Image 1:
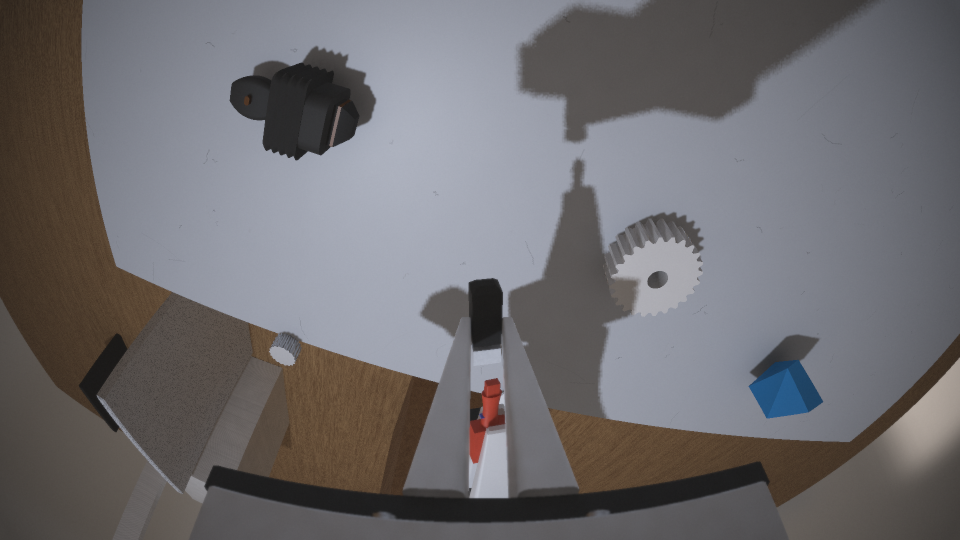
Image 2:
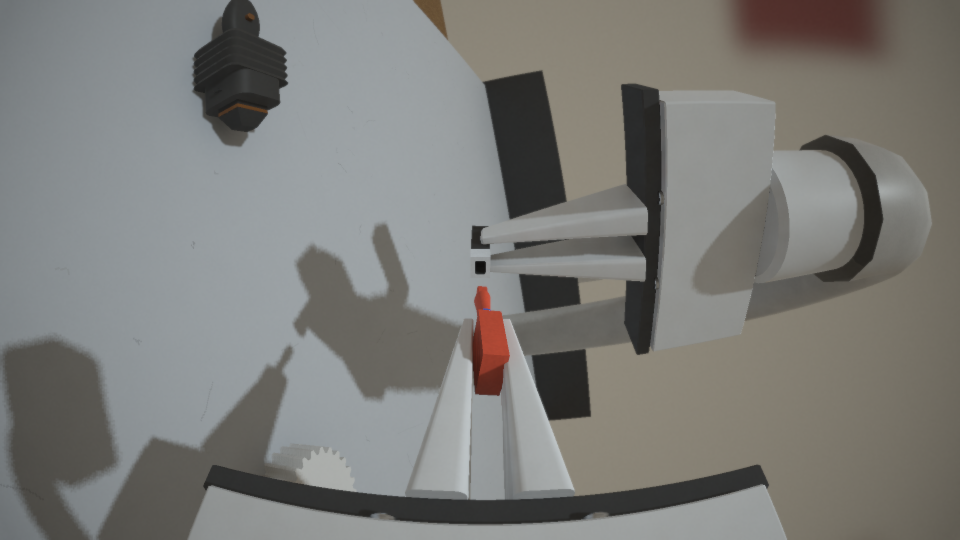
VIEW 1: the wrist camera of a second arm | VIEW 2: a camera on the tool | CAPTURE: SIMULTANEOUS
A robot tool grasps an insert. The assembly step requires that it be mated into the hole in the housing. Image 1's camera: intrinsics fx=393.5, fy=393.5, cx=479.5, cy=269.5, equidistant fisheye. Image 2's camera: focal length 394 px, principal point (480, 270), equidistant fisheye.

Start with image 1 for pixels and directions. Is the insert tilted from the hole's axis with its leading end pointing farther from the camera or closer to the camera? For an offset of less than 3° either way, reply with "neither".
farther

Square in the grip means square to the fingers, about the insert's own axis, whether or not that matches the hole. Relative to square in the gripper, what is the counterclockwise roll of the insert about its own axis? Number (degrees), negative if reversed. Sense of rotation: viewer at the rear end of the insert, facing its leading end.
-8

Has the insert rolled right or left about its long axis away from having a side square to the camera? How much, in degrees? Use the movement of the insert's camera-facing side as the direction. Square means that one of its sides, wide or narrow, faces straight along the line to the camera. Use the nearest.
right, 23°

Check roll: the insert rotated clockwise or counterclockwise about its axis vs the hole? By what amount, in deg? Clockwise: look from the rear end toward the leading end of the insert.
clockwise, 8°
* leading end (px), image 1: (492, 382)
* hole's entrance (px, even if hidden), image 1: (485, 356)
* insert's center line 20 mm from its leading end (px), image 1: (489, 422)
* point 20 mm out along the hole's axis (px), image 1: (485, 399)
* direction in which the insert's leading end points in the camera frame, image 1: [0.03, -0.90, -0.44]
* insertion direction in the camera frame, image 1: [-0.01, -0.87, -0.50]
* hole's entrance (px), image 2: (480, 267)
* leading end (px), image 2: (481, 292)
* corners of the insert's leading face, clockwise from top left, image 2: (477, 285), (487, 286), (484, 298), (475, 297)
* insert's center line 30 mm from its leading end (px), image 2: (488, 352)
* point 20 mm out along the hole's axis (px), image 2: (480, 301)
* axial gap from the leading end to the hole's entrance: 11.4 mm
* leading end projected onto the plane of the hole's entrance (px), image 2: (481, 273)
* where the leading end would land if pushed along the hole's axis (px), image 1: (493, 356)

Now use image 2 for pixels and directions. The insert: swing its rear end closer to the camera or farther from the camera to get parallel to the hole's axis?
farther

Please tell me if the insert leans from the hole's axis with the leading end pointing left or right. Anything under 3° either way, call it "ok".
left
